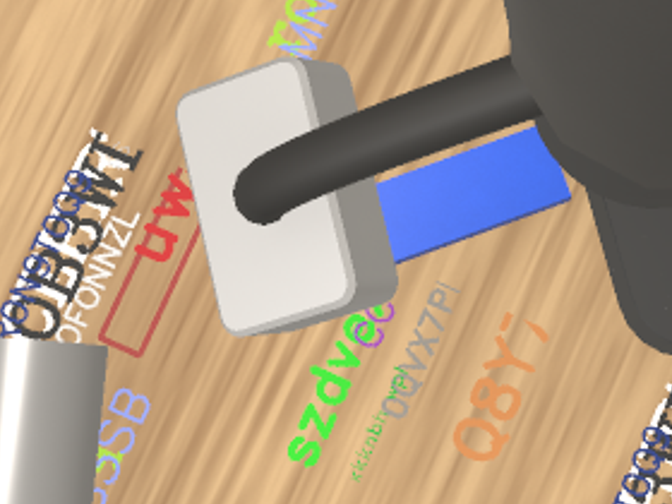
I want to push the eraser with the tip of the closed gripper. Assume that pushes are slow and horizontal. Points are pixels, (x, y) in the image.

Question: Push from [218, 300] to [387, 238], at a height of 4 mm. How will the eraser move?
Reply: It slides along with almost no turn.
